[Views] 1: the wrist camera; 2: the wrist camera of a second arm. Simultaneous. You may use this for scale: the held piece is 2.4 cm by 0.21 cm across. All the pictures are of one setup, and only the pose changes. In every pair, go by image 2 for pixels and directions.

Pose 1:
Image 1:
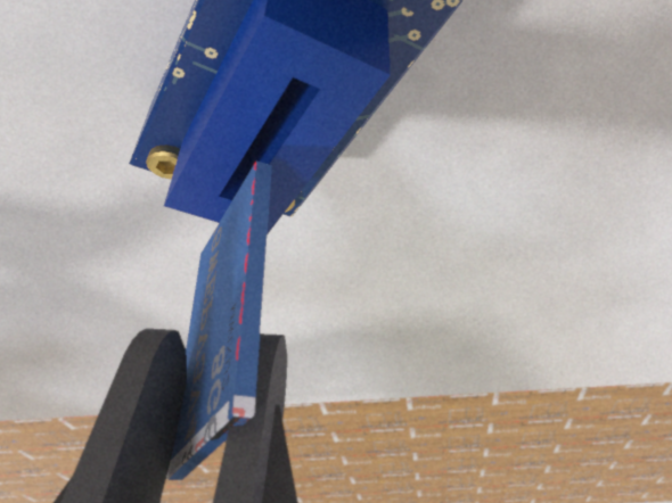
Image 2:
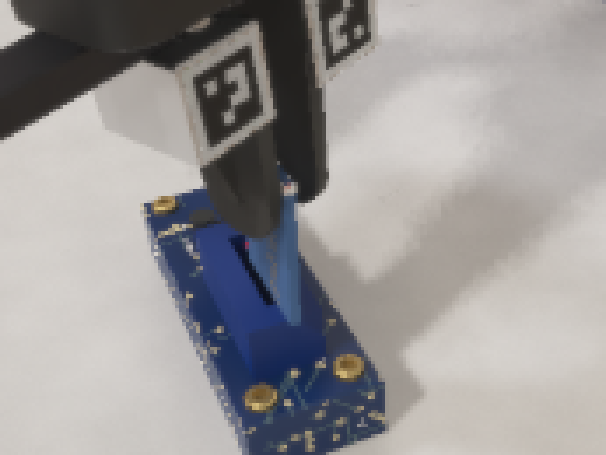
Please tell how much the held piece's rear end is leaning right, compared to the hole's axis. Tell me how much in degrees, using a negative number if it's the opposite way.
3

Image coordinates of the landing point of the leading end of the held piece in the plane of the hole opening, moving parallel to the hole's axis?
(275, 299)

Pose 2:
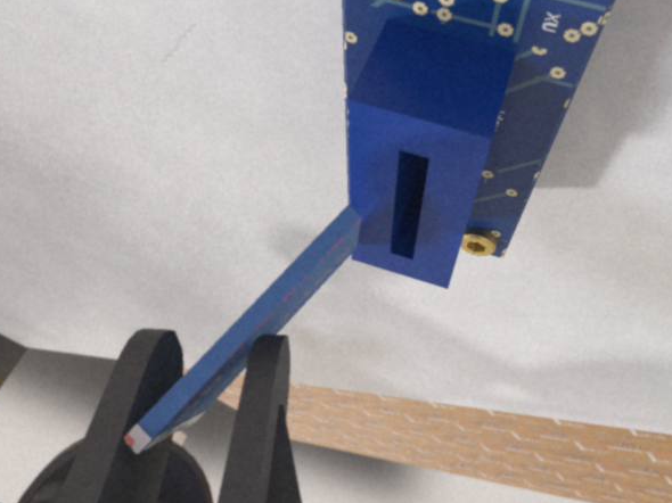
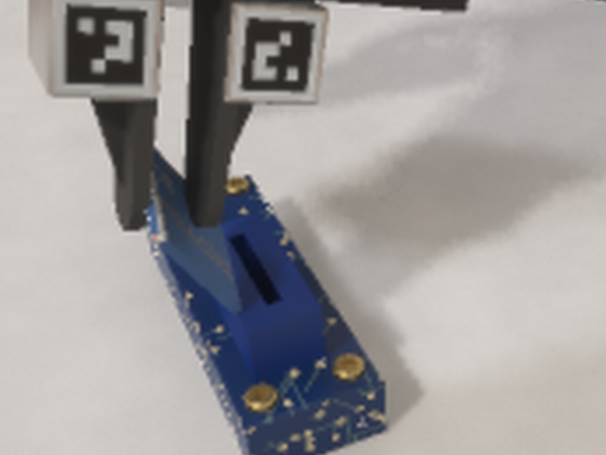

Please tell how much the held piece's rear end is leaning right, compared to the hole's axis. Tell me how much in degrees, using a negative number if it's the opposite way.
-21

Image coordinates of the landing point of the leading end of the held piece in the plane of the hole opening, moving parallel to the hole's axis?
(229, 279)
